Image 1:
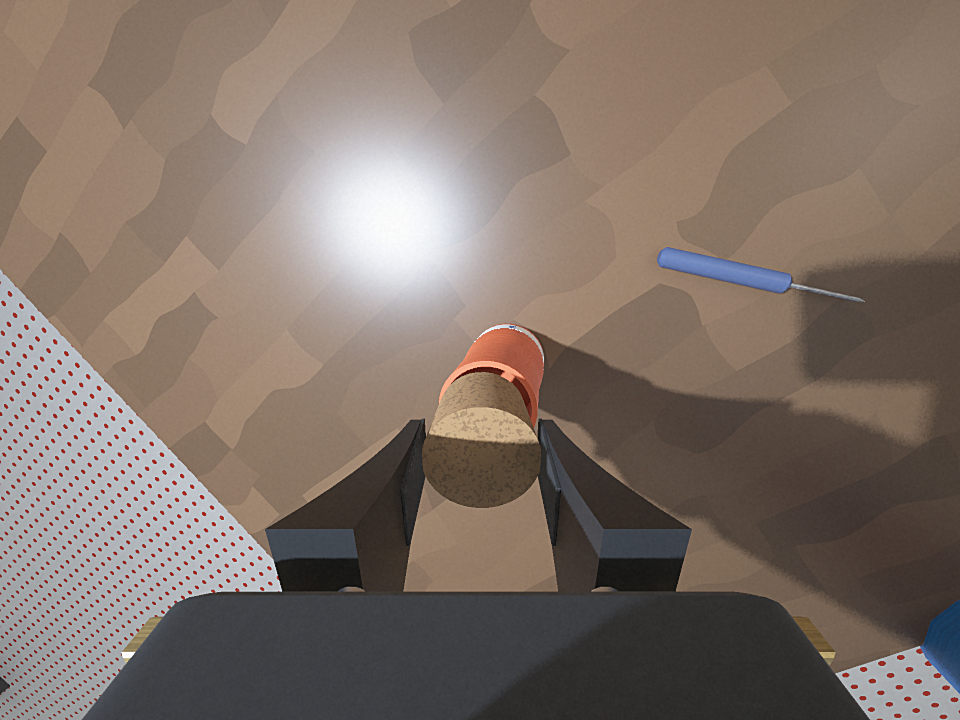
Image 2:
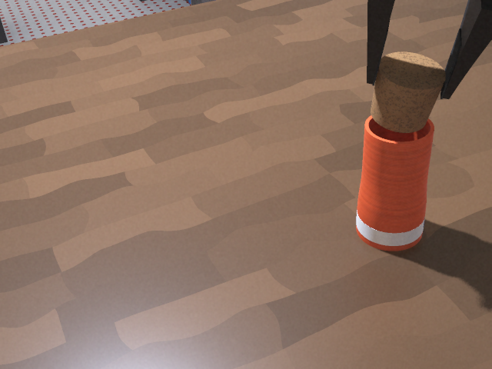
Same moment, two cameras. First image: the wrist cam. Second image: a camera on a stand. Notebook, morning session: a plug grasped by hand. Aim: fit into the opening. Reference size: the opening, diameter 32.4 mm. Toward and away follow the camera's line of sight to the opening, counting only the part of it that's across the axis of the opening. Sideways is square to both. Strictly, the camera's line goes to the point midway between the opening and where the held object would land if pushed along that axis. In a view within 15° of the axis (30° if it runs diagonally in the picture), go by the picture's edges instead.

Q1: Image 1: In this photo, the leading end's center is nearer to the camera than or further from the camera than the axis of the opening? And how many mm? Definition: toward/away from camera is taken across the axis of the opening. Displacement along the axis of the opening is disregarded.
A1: 1.0 mm nearer

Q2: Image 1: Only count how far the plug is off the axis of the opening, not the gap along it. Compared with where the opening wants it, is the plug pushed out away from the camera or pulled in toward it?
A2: Pulled in
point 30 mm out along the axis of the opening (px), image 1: (471, 448)
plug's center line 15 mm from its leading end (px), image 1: (481, 434)
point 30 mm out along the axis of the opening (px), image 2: (404, 74)
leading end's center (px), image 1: (482, 411)

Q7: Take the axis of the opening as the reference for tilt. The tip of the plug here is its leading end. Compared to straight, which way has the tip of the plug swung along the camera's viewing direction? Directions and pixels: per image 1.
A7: Toward the camera

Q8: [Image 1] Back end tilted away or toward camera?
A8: away
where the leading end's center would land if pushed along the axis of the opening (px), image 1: (484, 405)
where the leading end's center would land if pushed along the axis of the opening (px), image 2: (397, 124)
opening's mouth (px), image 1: (487, 409)

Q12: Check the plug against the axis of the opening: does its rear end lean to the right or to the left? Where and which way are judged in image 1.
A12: right

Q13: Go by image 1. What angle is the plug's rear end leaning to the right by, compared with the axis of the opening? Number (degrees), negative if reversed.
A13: 11
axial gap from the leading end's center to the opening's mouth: 5.6 mm
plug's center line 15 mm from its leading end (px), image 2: (405, 92)
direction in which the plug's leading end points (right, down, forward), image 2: [-0.07, 0.72, 0.69]
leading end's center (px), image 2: (398, 115)
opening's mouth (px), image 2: (399, 125)

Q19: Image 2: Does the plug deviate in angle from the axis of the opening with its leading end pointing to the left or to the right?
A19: left
